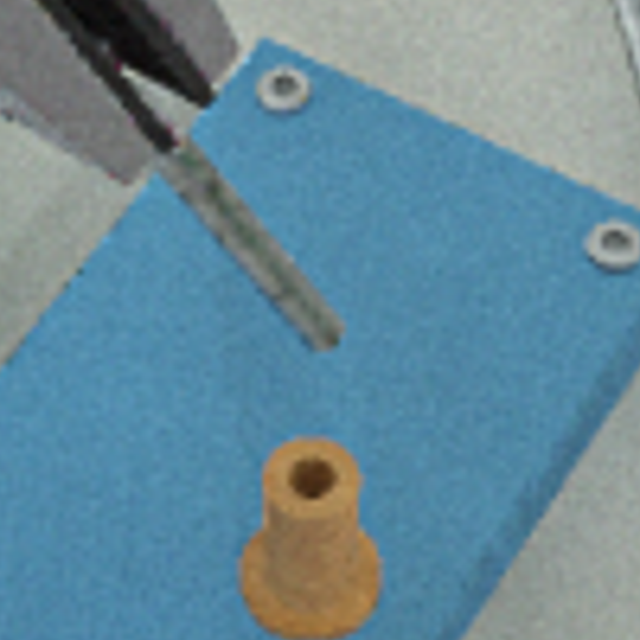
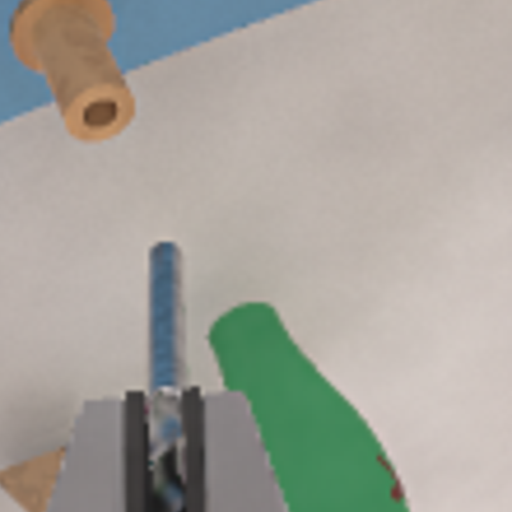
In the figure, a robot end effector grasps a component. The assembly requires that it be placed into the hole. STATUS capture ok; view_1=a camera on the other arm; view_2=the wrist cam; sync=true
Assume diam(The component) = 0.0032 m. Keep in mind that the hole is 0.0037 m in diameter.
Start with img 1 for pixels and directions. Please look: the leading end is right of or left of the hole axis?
right
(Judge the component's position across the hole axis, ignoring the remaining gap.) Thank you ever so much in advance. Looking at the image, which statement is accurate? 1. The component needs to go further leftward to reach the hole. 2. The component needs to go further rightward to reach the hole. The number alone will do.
1
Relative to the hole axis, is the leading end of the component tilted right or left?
right
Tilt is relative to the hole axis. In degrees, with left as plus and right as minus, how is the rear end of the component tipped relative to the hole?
+26°
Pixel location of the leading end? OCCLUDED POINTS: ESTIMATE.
(326, 336)
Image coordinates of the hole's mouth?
(311, 477)
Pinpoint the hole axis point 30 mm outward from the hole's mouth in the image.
(314, 243)
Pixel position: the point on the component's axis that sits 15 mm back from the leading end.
(227, 218)
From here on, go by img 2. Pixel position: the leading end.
(165, 255)
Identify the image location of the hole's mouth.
(100, 113)
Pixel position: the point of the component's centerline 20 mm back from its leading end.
(167, 377)
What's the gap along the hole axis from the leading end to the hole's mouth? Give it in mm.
19.5 mm
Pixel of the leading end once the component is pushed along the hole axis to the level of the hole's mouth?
(103, 120)
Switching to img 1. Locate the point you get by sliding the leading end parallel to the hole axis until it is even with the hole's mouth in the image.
(323, 482)
